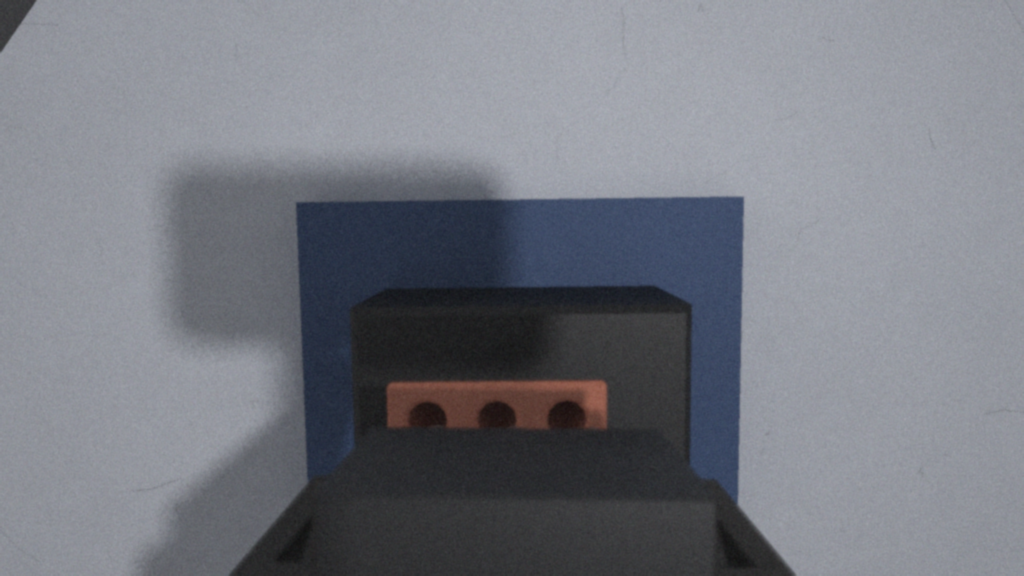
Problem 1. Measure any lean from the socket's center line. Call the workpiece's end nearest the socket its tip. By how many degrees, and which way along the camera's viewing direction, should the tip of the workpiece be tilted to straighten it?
4° toward the camera
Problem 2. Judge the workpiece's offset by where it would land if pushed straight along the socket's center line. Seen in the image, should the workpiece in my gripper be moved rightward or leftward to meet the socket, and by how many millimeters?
Leftward, 3 mm
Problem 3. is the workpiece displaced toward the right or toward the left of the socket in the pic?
toward the right
